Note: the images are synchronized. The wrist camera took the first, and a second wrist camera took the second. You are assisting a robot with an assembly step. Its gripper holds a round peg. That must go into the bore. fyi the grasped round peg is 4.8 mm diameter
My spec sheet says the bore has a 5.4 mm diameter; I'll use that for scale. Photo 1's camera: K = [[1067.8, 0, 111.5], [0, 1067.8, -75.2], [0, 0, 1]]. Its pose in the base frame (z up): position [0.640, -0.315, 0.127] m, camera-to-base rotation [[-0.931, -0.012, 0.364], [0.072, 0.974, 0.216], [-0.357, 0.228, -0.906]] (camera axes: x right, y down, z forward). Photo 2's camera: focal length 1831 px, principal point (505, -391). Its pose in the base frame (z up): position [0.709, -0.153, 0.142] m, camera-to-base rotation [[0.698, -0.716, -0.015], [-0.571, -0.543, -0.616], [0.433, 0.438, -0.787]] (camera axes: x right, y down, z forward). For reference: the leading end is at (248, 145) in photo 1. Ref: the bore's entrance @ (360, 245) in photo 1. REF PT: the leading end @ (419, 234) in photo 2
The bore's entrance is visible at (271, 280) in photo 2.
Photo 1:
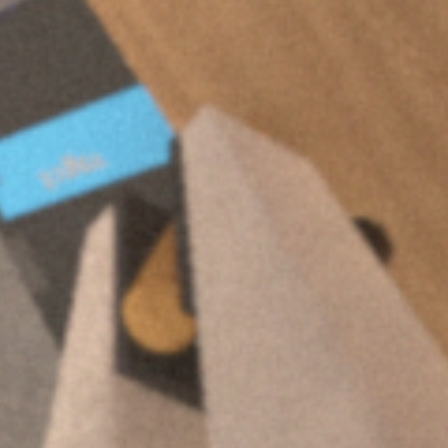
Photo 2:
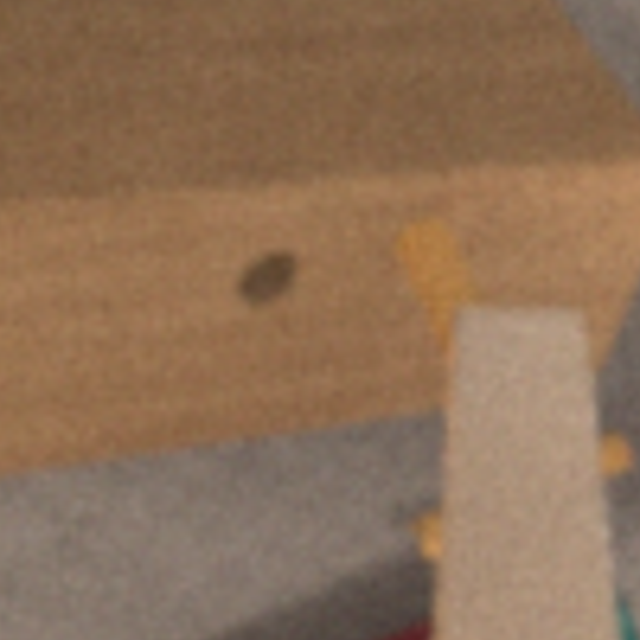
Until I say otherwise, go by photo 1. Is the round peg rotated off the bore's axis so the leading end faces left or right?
left

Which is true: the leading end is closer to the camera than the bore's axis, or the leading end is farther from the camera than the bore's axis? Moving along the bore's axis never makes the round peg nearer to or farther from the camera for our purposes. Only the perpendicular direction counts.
closer

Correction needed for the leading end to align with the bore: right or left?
right

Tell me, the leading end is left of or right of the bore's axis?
left

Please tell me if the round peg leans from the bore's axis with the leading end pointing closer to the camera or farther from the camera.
farther

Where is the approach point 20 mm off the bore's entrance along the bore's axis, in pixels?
(320, 384)

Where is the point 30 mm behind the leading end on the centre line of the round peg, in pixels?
(159, 316)

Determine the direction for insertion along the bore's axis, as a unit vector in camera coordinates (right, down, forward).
[0.36, -0.23, 0.91]

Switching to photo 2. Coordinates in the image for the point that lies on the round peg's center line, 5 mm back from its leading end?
(442, 280)

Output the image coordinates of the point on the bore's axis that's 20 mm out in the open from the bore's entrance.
(361, 476)

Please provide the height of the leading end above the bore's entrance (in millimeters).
0.3 mm

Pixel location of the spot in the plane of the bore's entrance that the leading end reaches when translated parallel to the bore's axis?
(417, 231)

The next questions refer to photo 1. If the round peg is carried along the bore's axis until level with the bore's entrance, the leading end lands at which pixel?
(249, 144)
